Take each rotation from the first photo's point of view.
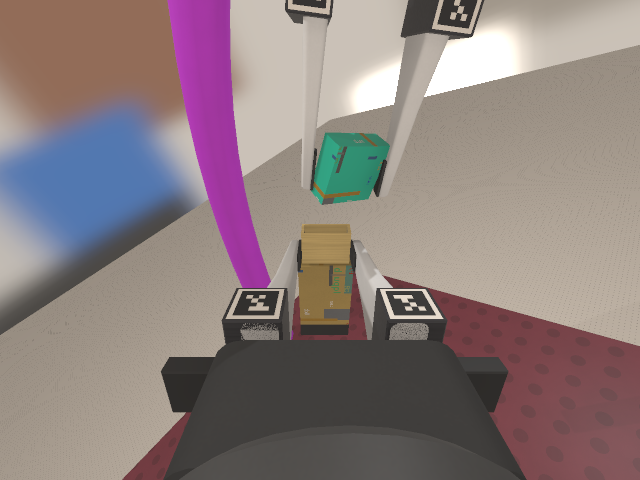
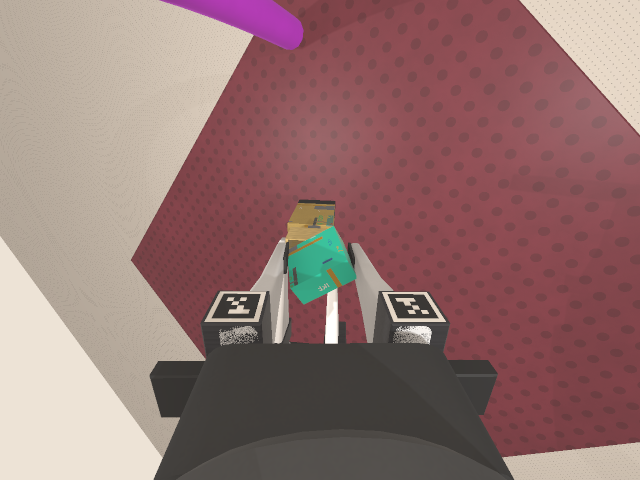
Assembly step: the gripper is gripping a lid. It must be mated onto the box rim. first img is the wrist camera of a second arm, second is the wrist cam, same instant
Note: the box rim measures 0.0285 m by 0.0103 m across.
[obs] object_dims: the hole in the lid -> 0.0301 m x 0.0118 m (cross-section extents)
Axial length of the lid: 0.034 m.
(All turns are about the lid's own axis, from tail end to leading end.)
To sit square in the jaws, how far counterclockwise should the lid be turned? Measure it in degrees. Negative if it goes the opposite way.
-29

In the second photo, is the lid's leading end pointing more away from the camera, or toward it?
away
